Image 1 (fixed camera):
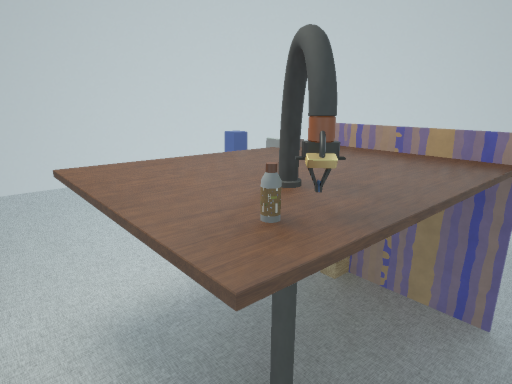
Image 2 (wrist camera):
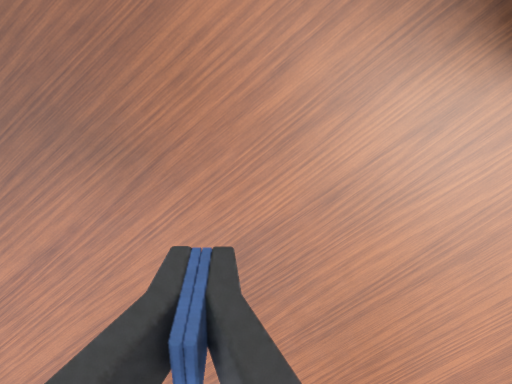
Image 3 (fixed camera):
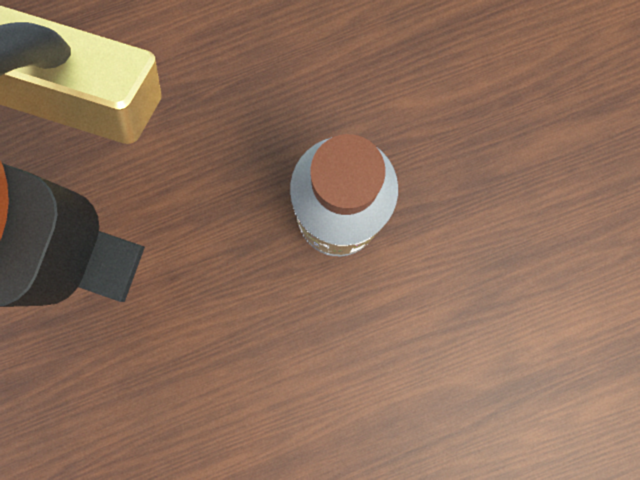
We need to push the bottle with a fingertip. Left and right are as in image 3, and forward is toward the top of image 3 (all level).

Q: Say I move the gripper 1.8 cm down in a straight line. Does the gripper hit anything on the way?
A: No.
